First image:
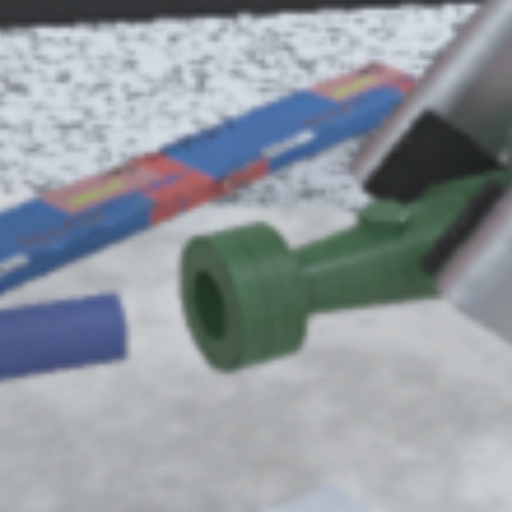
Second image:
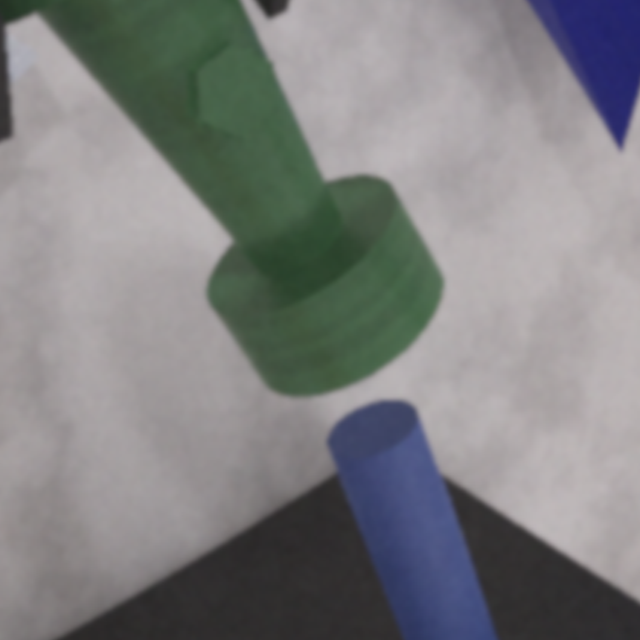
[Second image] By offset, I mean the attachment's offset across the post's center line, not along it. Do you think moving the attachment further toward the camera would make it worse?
Yes
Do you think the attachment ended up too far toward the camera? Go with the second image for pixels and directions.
Yes
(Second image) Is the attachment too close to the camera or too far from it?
Too close
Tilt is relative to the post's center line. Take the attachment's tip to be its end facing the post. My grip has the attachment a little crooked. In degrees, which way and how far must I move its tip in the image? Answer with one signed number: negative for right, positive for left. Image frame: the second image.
10°
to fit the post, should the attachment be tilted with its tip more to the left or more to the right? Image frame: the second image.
left
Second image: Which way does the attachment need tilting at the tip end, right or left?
Left
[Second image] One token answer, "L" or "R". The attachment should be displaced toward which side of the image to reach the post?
L
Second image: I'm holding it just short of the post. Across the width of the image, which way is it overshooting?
To the right.
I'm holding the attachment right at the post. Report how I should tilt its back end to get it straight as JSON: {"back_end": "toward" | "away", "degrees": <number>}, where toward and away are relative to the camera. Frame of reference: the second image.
{"back_end": "away", "degrees": 3}
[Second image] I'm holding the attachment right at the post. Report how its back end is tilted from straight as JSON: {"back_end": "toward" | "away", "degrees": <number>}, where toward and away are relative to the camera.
{"back_end": "toward", "degrees": 3}
